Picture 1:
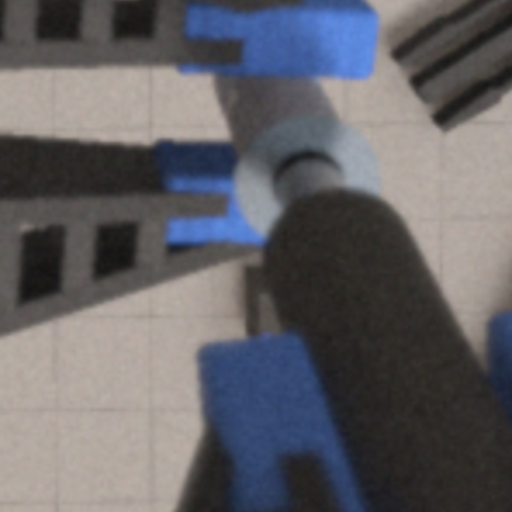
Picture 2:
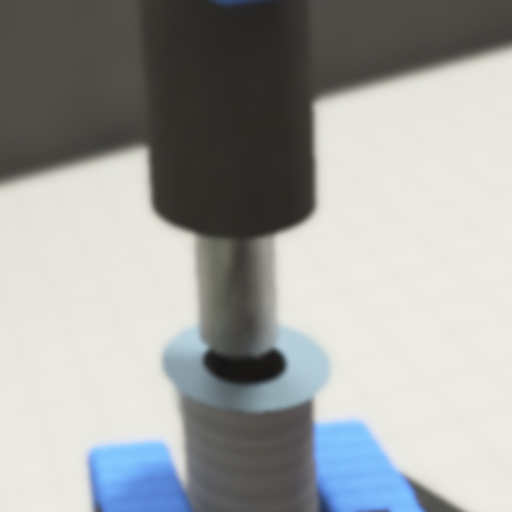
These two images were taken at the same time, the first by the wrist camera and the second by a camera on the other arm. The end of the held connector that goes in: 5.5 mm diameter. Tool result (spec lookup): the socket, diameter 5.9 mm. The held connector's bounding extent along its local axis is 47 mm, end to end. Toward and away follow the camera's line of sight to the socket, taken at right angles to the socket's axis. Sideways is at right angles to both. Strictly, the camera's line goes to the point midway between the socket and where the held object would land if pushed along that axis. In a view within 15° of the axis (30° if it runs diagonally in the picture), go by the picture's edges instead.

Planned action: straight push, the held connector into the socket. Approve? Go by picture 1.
Yes. It's lined up and straight, so push it straight in.
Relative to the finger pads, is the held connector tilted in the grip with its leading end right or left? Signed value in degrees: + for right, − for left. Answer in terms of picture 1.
+0.7
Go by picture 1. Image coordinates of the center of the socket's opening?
[308, 183]
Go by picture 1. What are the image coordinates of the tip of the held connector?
[308, 187]
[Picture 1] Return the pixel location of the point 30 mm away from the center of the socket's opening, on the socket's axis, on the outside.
[404, 403]
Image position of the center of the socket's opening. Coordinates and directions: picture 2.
[244, 362]
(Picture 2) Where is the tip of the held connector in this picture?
[239, 344]
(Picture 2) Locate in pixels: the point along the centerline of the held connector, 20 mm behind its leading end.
[226, 76]
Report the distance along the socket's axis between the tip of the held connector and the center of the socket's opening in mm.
1.7 mm
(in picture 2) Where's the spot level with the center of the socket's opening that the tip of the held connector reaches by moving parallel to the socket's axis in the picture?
[240, 365]
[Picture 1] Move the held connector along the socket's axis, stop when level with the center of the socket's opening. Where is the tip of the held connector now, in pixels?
[304, 178]
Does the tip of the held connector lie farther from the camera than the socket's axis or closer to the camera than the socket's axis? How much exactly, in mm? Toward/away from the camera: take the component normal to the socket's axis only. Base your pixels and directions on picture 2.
closer, 0.4 mm
